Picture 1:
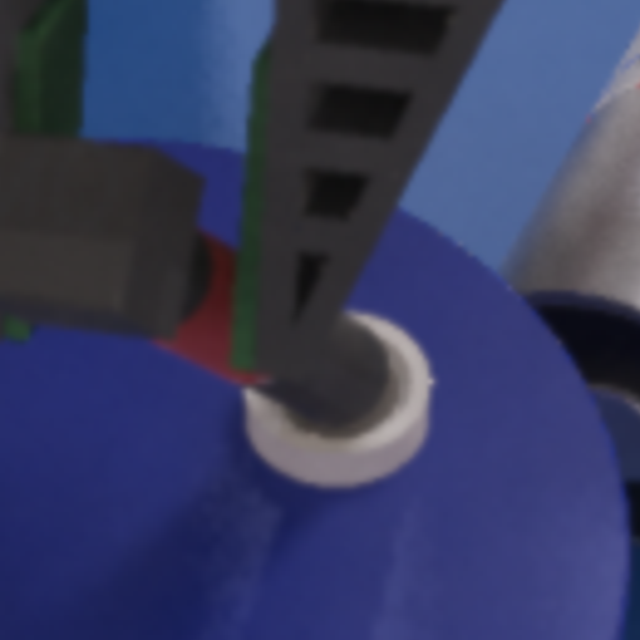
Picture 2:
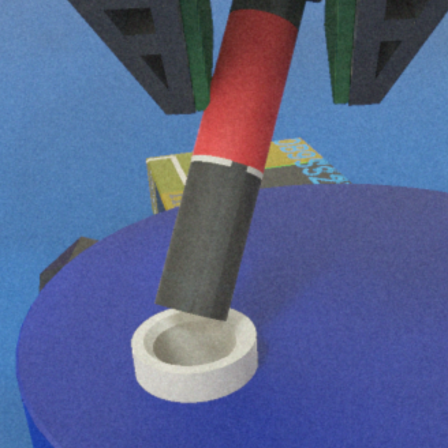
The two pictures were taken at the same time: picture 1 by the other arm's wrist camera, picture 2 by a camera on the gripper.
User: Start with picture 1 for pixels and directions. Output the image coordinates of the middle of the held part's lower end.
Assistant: (337, 372)
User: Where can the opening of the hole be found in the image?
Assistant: (337, 382)
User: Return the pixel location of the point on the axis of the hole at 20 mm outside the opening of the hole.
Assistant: (336, 213)
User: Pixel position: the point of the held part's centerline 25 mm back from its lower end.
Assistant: (216, 306)
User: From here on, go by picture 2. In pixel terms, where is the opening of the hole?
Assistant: (193, 336)
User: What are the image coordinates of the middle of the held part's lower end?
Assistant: (190, 312)
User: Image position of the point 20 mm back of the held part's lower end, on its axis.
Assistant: (231, 151)
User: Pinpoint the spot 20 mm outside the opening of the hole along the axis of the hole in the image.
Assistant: (177, 178)
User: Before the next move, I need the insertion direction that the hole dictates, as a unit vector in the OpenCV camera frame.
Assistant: [0.06, 0.90, 0.43]
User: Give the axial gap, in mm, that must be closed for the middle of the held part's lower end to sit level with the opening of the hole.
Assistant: 2.6 mm
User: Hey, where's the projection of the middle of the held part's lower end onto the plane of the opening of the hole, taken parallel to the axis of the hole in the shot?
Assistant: (192, 330)
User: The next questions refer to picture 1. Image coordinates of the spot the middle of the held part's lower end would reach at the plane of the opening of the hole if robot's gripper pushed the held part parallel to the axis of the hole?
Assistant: (337, 393)
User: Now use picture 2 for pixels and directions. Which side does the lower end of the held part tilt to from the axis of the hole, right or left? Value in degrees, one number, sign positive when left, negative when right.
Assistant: 20
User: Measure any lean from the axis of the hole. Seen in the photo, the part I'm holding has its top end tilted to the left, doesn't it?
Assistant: No
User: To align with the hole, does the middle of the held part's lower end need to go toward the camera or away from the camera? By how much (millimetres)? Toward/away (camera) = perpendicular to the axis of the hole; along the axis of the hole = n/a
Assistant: Toward, 1.2 mm
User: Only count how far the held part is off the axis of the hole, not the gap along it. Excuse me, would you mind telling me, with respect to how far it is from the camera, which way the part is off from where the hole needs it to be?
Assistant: Too far from the camera
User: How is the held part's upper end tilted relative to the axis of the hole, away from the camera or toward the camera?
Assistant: Away
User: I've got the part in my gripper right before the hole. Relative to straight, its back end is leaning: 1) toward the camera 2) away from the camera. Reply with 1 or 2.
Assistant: 2
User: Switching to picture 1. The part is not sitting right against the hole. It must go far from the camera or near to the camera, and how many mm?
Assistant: Far from the camera, by 1.2 mm.
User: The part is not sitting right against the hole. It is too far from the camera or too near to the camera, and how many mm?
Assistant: Too near to the camera, by 1.2 mm.
